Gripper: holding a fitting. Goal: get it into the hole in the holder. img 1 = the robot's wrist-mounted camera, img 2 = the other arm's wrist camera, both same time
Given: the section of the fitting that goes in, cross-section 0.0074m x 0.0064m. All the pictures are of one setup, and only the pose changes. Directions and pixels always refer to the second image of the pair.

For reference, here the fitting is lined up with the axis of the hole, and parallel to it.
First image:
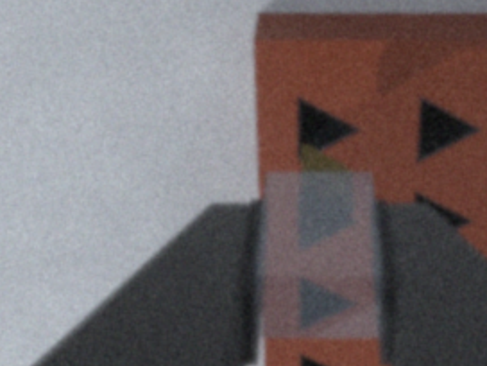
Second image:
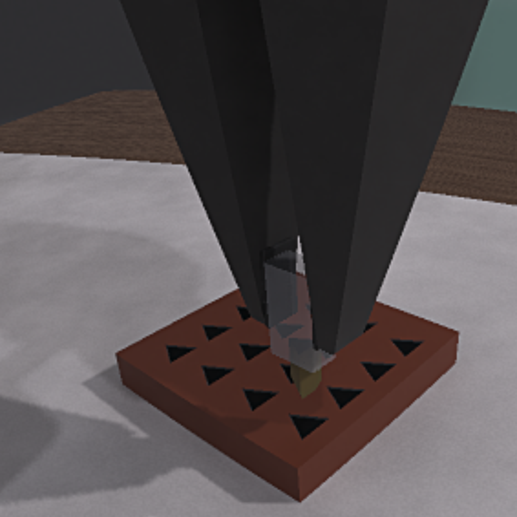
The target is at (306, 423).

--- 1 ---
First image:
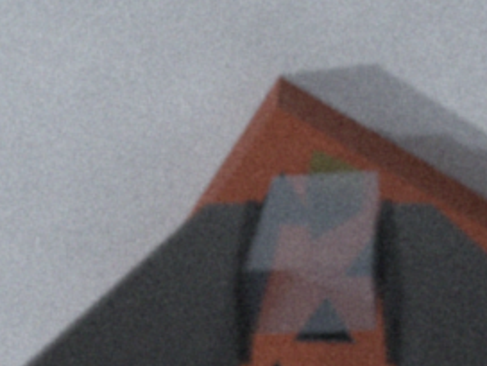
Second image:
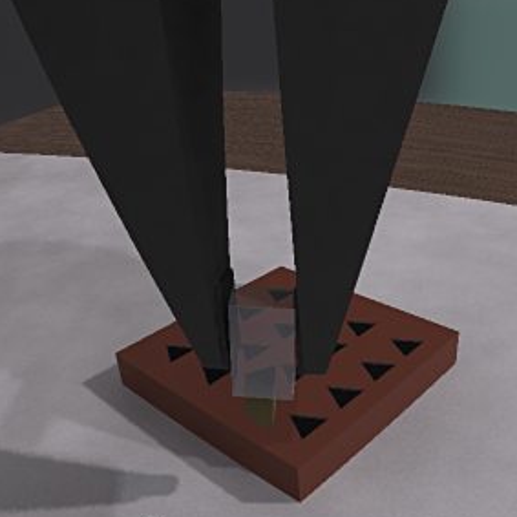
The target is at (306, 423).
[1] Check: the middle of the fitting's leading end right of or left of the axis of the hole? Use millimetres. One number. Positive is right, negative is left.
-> -9.6
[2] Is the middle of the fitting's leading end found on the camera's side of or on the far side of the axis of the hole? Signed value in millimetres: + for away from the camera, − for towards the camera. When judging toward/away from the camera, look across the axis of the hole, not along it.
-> -9.1
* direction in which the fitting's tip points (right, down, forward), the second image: [-0.04, 0.84, 0.54]

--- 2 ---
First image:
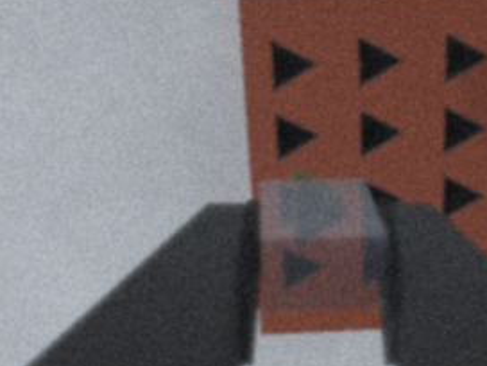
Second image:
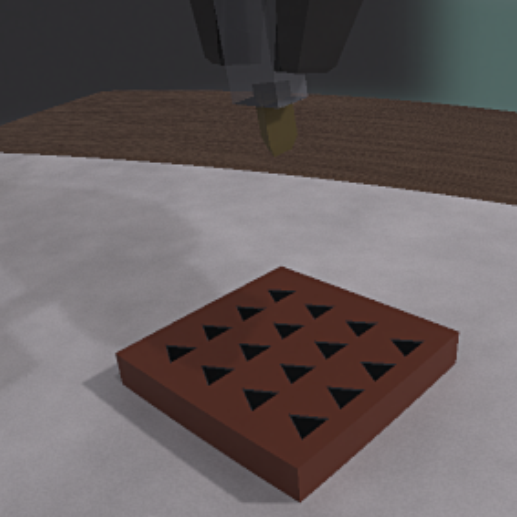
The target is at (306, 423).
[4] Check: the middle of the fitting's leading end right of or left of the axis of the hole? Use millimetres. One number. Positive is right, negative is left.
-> -2.9
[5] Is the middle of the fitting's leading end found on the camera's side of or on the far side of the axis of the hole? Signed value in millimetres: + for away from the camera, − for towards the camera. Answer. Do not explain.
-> 1.0
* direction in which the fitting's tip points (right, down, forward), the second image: [0.13, 0.83, 0.54]

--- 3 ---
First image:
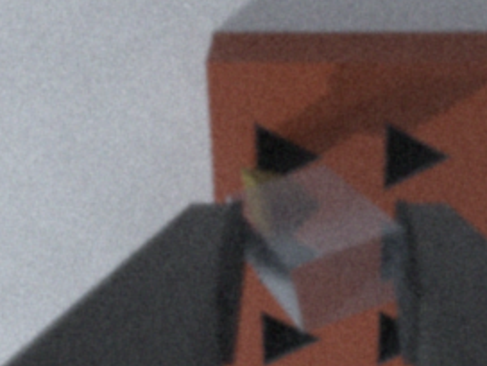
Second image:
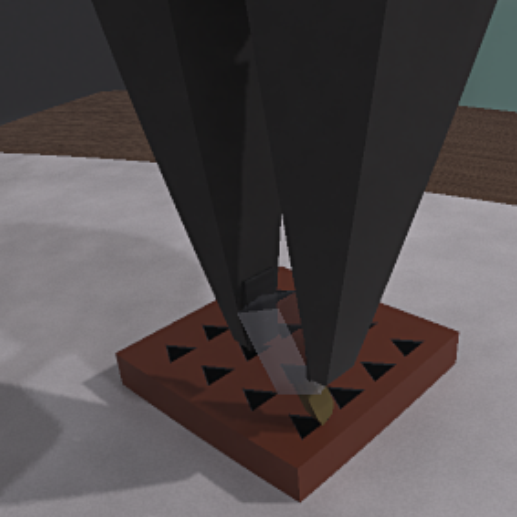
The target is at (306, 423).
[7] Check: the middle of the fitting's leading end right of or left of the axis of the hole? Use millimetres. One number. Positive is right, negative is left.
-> 4.1
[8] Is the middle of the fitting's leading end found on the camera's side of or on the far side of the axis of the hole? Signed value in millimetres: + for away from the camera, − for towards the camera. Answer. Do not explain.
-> 0.2
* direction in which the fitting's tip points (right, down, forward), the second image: [0.38, 0.86, 0.35]
